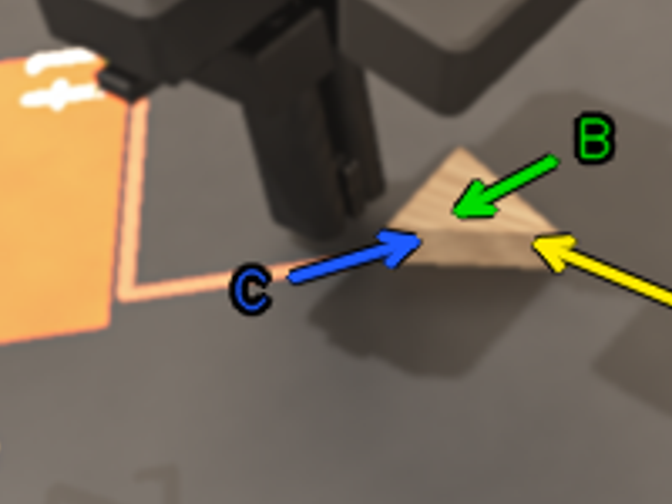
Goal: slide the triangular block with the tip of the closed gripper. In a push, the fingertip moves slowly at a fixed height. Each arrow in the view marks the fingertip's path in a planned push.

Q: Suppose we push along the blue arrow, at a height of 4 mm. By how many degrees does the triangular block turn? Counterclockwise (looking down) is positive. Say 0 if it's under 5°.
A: 0
